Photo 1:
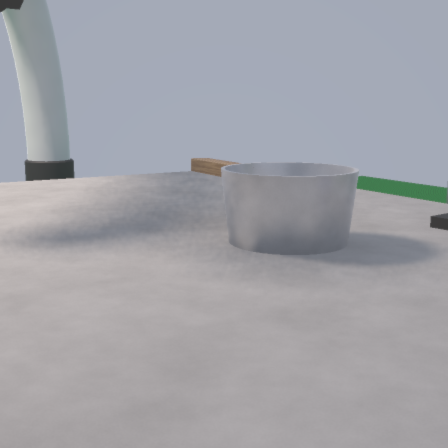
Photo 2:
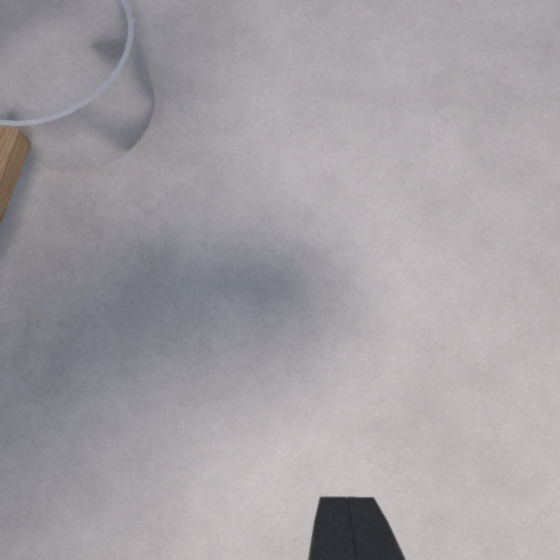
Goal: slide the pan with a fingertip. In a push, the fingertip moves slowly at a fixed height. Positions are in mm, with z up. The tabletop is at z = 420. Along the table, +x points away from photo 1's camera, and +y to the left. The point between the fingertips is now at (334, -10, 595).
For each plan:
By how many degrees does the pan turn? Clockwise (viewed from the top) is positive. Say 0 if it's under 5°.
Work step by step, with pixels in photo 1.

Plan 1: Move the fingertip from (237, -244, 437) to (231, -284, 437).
Center of mass: (283, 211)
Path: (215, 229) to (260, 230)
Looking along the push, its line passes 44 mm right of the center of mass.
Pushing on the right turns it counterclockwise.
Answer: -15
